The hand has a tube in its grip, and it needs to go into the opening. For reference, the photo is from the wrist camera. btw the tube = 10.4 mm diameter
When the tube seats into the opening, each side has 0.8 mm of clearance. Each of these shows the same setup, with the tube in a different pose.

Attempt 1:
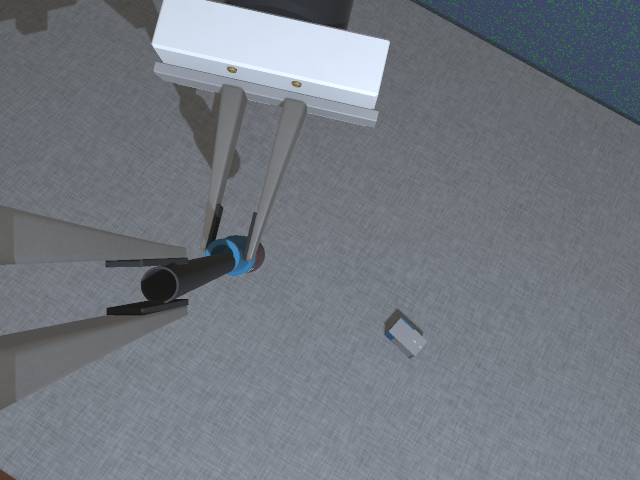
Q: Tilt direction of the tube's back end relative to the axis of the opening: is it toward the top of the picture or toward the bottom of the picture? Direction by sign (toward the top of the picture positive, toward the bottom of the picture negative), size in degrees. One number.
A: -1
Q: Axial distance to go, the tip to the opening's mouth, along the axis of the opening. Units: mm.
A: Unclear when looking along the axis: probably 0 to 25 mm. A look from the side would settle it.

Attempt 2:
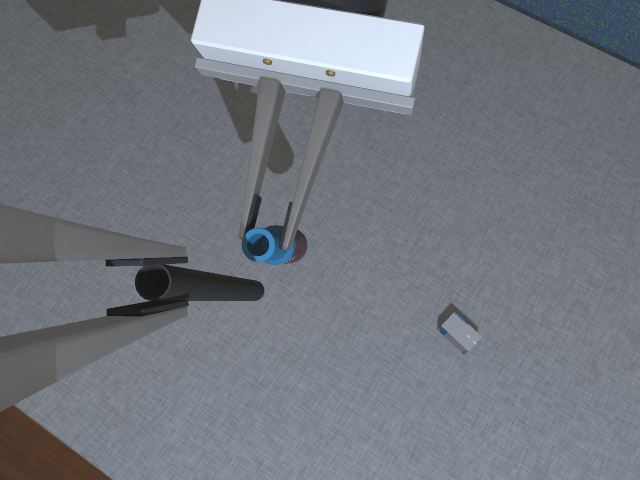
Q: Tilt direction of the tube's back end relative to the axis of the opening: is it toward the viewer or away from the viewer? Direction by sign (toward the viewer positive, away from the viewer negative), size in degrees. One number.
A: 4
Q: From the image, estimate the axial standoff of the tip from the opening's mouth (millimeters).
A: 9.1
